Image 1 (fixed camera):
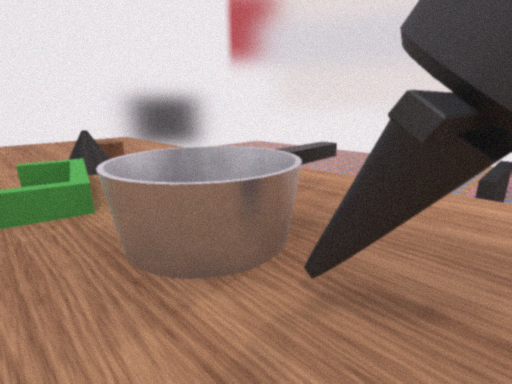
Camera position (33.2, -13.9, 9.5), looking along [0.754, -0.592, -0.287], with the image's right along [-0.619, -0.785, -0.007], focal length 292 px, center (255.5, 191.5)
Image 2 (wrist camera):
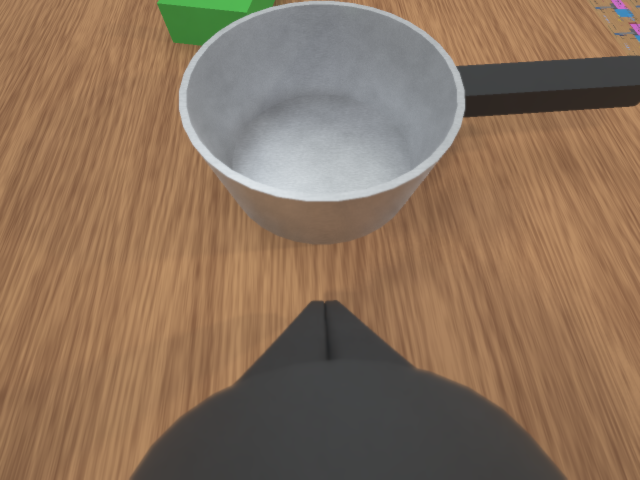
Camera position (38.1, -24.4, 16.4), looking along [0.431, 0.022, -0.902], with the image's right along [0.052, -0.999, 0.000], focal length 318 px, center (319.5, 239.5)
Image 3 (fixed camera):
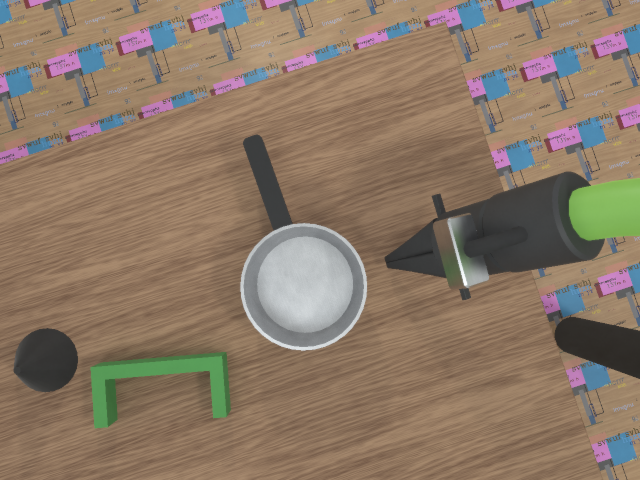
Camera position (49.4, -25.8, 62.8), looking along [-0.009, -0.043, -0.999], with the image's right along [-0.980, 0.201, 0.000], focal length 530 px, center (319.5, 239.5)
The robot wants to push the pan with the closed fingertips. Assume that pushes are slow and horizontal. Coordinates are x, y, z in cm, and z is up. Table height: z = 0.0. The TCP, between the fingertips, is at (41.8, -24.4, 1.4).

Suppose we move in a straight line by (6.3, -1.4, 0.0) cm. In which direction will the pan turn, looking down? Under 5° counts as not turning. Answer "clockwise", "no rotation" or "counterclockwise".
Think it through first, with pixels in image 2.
The push goes from (324, 306) to (355, 196).
In image 2, it goes mostly up.
The center of mass is at (333, 135). Projected to the push's height, it's at (332, 144).
The push's line passes right of the center of mass.
Pushing up, right of the center of mass, turns it counterclockwise.
Answer: counterclockwise

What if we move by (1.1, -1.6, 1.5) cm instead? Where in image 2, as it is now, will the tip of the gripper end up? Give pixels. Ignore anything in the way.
(362, 276)

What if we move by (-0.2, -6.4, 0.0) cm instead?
(462, 317)

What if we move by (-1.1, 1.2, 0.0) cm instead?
(297, 328)
